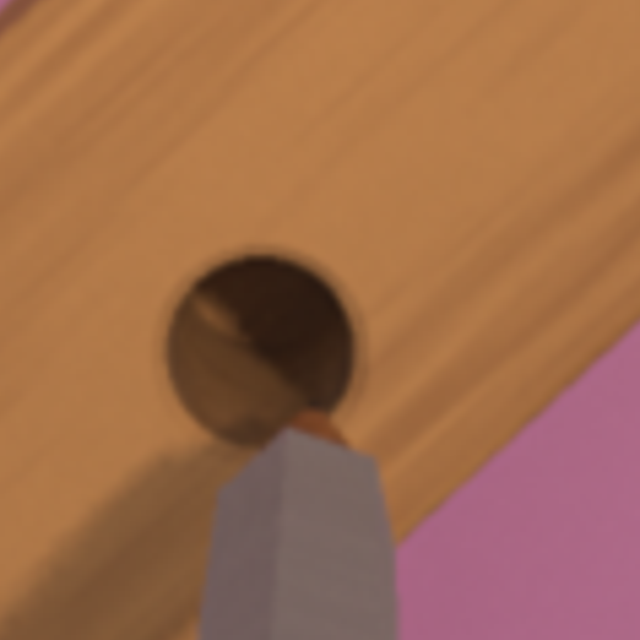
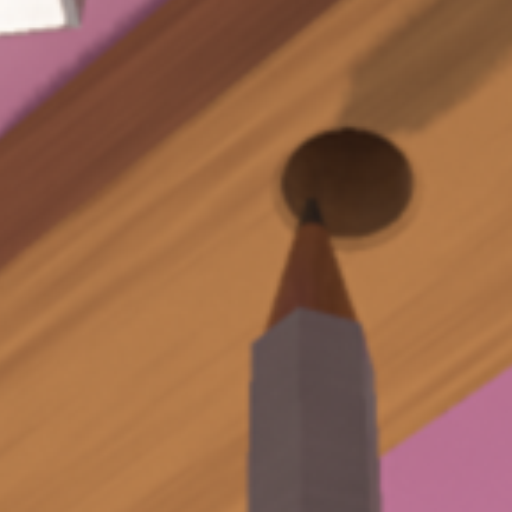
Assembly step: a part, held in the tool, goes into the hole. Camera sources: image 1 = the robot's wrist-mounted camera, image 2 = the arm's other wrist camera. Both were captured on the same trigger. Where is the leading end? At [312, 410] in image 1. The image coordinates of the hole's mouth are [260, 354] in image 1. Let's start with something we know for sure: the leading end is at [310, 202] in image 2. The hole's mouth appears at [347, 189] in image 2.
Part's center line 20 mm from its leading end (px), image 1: [306, 526]
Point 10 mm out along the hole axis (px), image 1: [257, 403]
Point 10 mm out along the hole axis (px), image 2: [348, 264]
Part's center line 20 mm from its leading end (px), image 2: [313, 365]
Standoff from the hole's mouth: 4.5 mm
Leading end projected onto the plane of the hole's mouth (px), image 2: [311, 169]
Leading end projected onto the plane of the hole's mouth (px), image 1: [312, 388]
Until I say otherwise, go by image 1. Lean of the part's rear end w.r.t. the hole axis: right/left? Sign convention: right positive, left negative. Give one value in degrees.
-1
